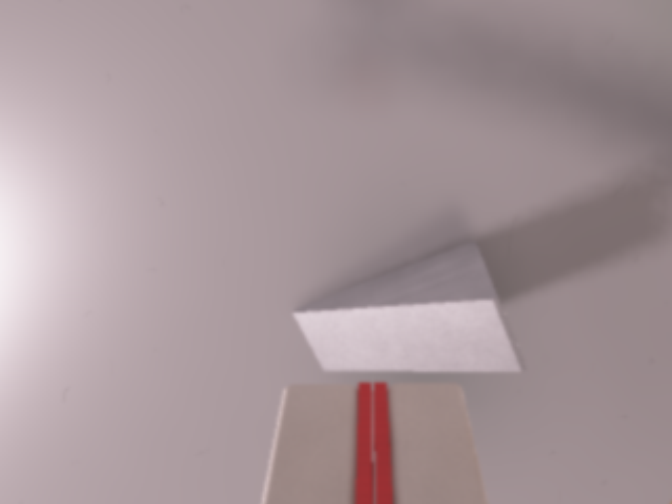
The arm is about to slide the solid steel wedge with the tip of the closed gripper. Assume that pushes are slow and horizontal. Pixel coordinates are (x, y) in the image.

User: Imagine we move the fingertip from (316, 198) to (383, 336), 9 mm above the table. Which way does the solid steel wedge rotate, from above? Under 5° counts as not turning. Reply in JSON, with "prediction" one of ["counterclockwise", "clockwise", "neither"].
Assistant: {"prediction": "counterclockwise"}
